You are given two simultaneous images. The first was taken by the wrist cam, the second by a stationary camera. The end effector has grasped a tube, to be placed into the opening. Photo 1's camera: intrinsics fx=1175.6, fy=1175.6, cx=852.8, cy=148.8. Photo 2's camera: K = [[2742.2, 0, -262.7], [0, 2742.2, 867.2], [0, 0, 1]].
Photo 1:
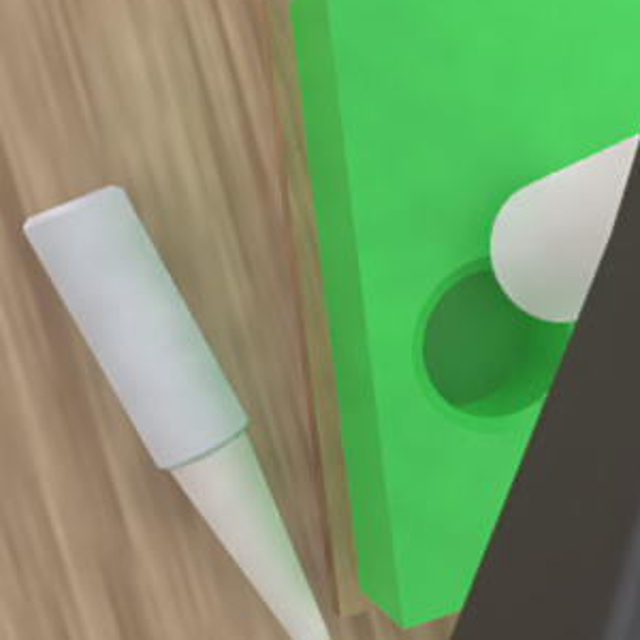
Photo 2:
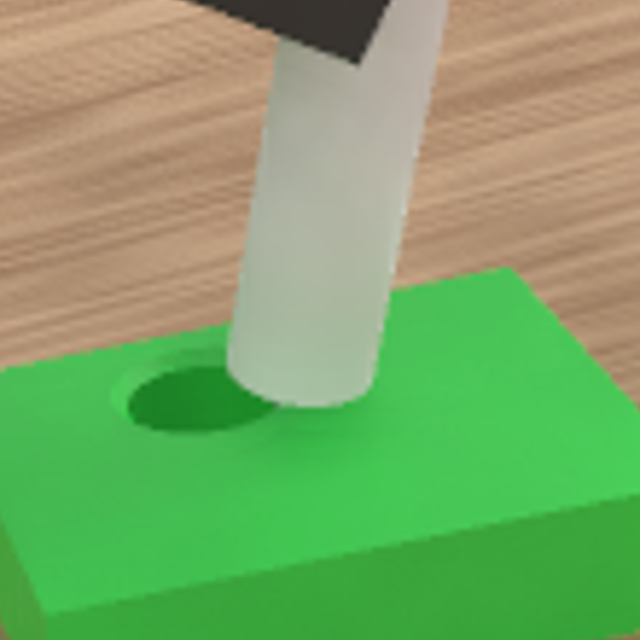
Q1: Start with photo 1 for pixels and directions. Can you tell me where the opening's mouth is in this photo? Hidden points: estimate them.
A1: [503, 343]

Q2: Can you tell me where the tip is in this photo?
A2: [559, 250]

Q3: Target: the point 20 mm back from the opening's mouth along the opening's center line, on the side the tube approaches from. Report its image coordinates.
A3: [559, 353]

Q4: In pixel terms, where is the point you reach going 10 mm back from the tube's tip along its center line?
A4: [592, 238]

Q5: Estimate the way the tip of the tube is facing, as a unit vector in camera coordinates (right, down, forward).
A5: [-0.64, 0.23, 0.73]

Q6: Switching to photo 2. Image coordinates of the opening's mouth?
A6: [200, 389]

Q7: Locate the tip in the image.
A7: [299, 368]

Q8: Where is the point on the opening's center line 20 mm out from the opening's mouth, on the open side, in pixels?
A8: [194, 261]

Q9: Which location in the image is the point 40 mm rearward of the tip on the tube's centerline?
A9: [347, 102]

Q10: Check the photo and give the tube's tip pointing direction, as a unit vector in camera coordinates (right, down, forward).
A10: [-0.02, 0.75, 0.66]

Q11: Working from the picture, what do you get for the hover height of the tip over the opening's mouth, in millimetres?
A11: 5 mm

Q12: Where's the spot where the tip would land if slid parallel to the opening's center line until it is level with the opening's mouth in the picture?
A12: [299, 397]

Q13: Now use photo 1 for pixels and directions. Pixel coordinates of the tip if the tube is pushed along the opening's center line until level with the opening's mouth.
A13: [546, 250]

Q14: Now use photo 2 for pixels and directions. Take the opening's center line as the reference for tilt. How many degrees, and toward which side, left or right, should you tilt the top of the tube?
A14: 10 degrees, left

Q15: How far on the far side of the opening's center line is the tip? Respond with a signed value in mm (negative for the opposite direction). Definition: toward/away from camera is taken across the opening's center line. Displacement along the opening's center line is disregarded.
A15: -4

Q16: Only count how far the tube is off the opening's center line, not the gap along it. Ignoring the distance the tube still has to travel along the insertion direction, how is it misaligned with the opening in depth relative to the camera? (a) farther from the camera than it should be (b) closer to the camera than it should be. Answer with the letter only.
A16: b

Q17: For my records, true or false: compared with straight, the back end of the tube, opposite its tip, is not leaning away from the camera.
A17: True

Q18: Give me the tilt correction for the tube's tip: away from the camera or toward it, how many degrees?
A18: Toward the camera, 3°
